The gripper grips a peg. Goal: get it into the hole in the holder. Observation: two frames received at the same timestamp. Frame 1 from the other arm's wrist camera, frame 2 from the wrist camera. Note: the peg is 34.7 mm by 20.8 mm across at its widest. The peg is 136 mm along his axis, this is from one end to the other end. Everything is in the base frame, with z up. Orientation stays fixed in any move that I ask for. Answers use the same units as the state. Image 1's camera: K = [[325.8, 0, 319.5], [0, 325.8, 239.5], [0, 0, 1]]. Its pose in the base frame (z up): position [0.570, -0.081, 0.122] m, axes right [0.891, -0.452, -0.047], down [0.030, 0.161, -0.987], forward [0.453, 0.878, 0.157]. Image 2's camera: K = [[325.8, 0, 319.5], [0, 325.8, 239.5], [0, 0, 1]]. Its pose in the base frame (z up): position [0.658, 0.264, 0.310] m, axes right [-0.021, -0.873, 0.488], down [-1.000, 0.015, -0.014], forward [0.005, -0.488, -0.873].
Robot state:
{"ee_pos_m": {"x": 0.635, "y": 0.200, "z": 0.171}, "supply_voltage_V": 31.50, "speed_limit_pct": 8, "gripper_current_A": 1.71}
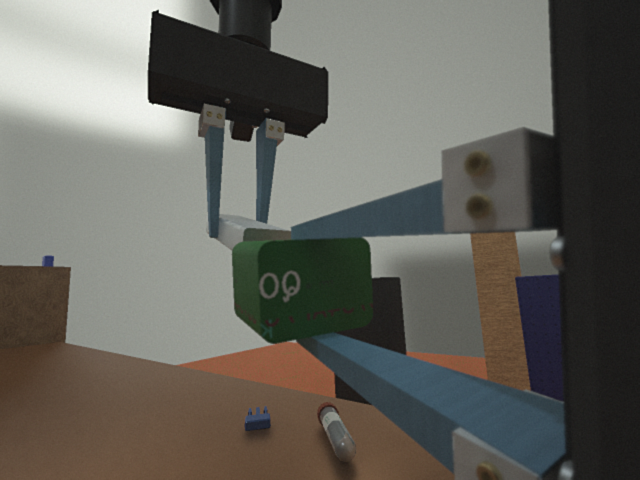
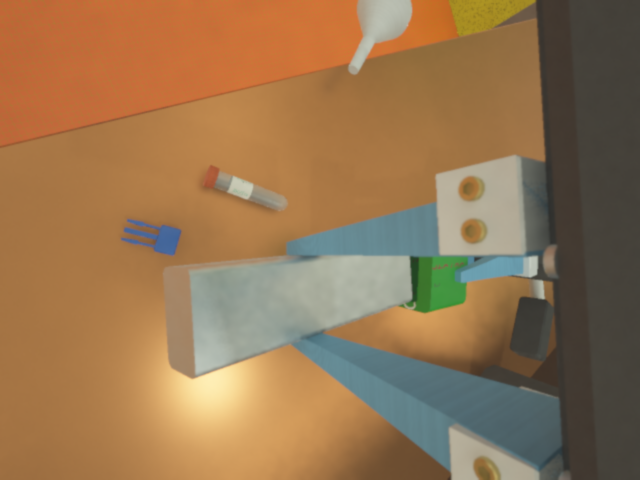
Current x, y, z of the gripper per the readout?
{"x": 0.635, "y": 0.200, "z": 0.171}
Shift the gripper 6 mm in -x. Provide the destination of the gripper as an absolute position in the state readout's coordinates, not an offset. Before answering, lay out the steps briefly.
Now at {"x": 0.635, "y": 0.200, "z": 0.171}
Move by {"x": -0.006, "y": 0.000, "z": 0.000}
x: 0.635 - 0.006 = 0.629
y: 0.200 + 0.000 = 0.200
z: 0.171 + 0.000 = 0.171
So: {"x": 0.629, "y": 0.200, "z": 0.171}
